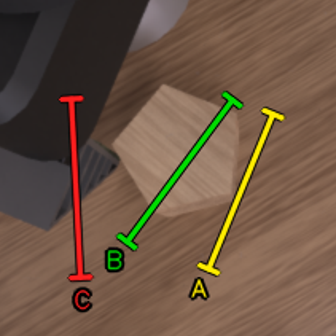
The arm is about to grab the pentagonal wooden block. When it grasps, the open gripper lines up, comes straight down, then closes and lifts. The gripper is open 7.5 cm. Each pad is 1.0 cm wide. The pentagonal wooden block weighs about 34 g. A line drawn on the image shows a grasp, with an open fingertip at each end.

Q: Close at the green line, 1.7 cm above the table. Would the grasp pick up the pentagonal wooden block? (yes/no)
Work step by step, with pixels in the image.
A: Open fingertips: [127, 241] and [232, 100]
Way in: clear.
The fingers overlap it by 1.6 cm from their tips.
Width at the pads: 4.8 cm
Once gripped, the pads press on it about 5° from head-on.
Weight: about 34 g
Center of mass: [185, 157], 0.2 cm horizontally from the middle of where it's gripped
The pads can hold that.
Answer: yes
